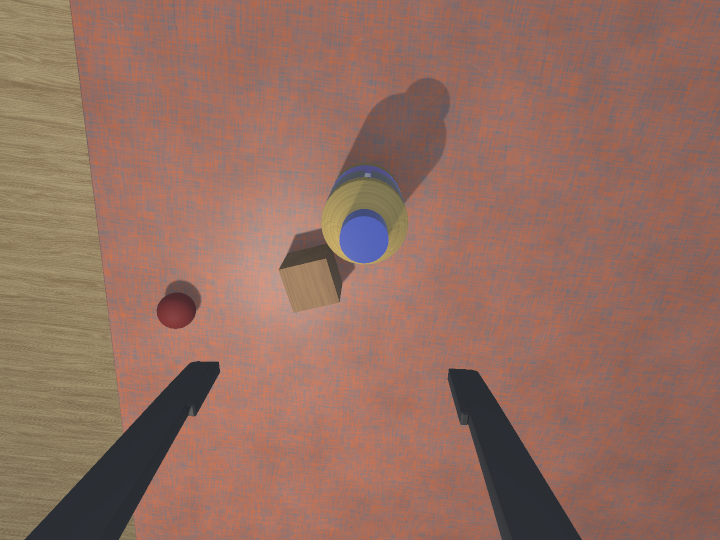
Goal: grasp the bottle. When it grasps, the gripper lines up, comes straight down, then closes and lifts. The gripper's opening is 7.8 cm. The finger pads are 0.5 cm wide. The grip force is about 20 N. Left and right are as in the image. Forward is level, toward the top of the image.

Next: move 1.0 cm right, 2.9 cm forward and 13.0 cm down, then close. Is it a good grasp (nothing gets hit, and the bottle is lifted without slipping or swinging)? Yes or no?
No

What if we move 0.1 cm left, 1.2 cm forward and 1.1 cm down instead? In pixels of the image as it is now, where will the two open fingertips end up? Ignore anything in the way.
[222, 320] and [441, 326]

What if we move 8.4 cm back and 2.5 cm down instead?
[259, 486] and [424, 491]

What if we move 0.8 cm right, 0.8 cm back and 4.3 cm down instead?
[271, 324] and [447, 329]

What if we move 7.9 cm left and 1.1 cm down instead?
[19, 346] and [228, 352]

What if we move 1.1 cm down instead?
[229, 349] and [442, 355]

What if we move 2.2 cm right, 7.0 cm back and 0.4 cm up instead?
[293, 521] and [490, 528]

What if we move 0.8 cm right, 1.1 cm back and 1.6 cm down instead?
[256, 366] and [458, 372]
